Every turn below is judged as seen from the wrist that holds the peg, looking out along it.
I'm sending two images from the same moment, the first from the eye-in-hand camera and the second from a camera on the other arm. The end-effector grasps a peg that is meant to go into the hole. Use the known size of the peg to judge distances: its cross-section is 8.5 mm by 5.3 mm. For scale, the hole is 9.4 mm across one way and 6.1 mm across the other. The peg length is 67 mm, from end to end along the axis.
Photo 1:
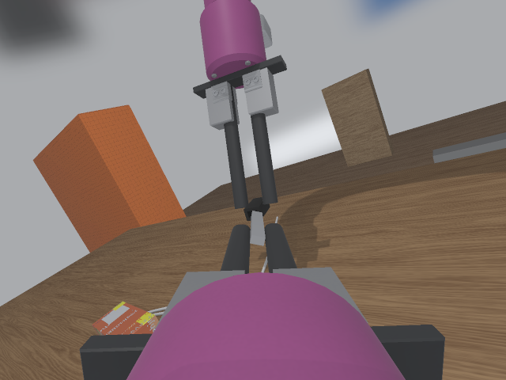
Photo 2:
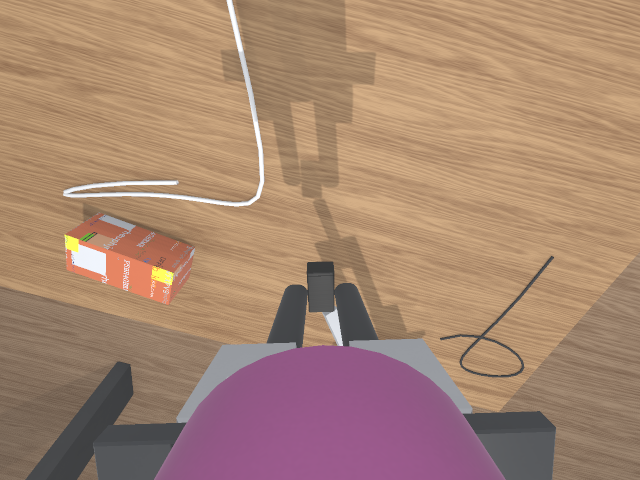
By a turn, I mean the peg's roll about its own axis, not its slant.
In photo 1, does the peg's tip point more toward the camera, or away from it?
away
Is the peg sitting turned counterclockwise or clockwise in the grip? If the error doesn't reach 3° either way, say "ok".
clockwise
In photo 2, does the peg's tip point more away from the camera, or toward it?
toward
